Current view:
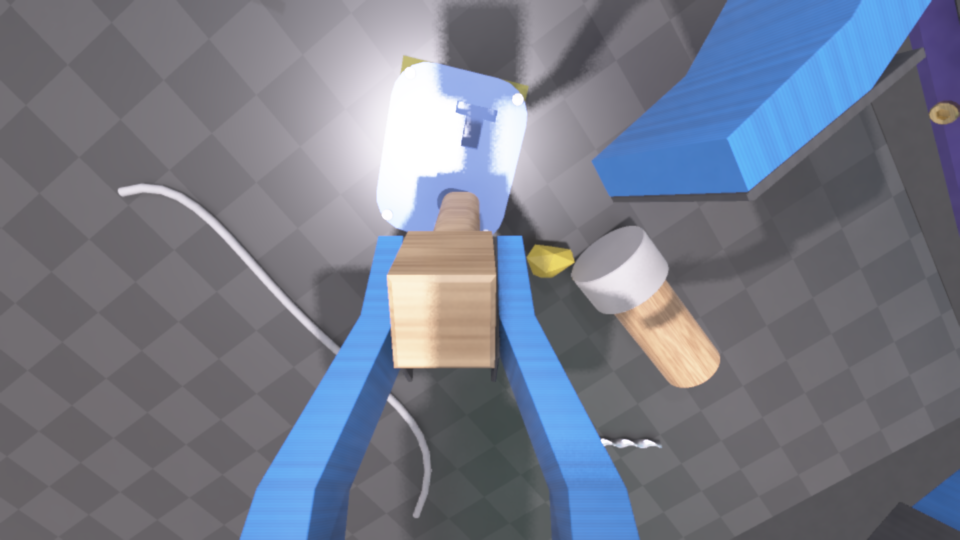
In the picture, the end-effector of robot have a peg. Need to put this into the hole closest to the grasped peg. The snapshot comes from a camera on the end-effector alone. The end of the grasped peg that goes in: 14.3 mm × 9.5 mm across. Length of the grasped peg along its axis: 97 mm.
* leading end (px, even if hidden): (461, 203)
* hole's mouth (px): (457, 203)
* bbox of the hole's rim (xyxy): [436, 188, 477, 218]
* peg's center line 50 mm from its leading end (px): (454, 245)
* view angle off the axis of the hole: 11 degrees
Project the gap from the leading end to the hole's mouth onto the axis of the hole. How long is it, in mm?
Hard to tell from nearly end-on: about 0 to 14 mm. A look from the side would help.
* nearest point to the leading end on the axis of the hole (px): (457, 207)
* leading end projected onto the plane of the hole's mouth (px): (460, 199)
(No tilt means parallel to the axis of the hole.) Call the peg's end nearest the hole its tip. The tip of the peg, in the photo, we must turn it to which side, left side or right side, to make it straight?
left
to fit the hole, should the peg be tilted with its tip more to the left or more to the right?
left
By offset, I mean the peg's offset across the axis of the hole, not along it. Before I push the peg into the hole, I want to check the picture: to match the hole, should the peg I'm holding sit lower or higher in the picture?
lower
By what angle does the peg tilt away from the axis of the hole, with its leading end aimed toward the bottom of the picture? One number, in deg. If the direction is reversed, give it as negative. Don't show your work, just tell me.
-2
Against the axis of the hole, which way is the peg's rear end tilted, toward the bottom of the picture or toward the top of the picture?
down
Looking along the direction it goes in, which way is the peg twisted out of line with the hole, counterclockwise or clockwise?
It's twisted 13° counterclockwise out of line.
